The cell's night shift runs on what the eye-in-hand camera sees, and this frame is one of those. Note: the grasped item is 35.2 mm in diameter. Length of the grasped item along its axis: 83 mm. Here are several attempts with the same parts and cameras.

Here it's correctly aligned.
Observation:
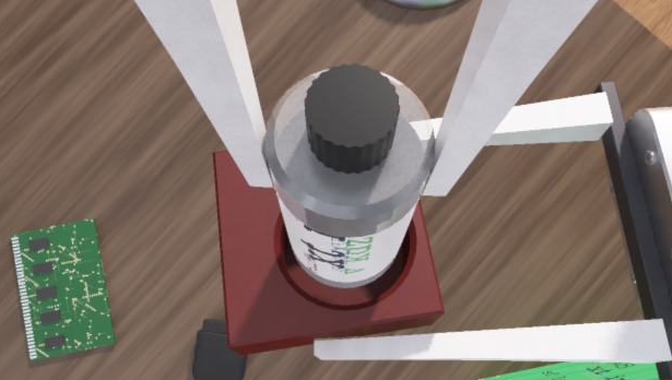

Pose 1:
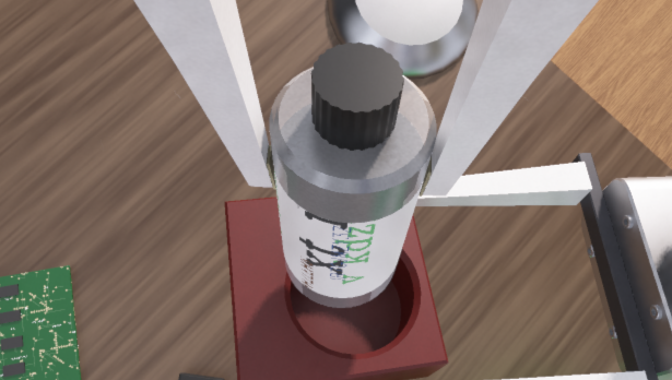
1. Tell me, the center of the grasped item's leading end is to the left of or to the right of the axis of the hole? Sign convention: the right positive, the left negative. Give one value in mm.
-7.7
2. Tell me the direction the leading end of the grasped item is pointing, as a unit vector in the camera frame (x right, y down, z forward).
[-0.05, 0.51, 0.86]
